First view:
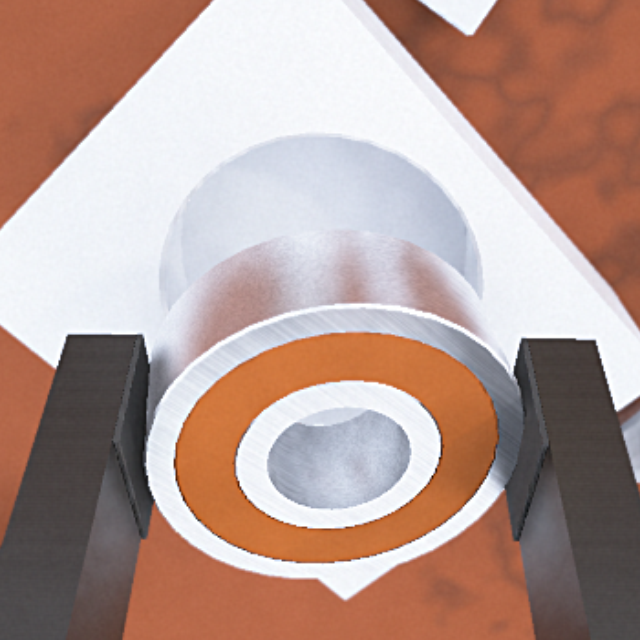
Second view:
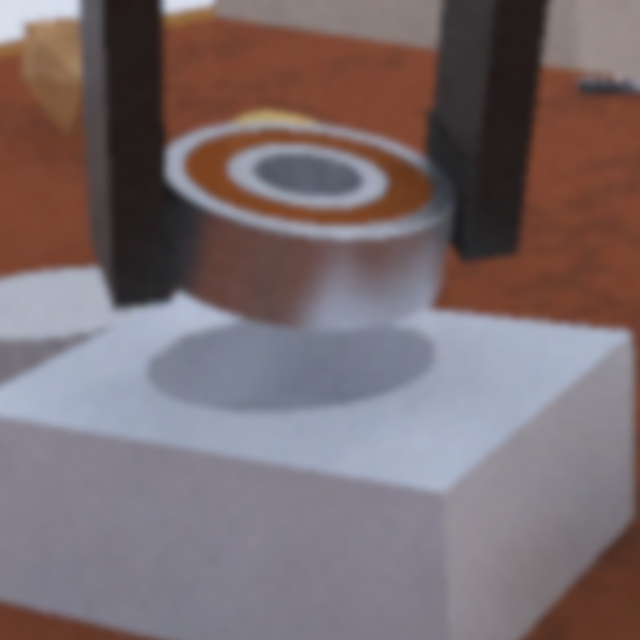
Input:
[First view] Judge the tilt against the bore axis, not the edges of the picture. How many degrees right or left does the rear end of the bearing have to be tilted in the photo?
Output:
8° left.
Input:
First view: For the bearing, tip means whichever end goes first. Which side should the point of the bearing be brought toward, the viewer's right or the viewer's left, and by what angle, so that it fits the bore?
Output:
The viewer's right, 8°
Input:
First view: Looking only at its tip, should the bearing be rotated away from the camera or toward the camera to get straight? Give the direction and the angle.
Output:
Away from the camera, 10°
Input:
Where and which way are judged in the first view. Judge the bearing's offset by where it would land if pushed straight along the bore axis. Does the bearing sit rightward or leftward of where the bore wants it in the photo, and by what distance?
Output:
Rightward, 1.2 mm
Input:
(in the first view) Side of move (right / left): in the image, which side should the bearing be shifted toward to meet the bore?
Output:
Left
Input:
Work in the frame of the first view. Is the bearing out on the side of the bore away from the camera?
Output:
Yes
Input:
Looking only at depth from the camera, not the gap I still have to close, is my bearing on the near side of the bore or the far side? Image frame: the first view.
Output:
It's on the far side.
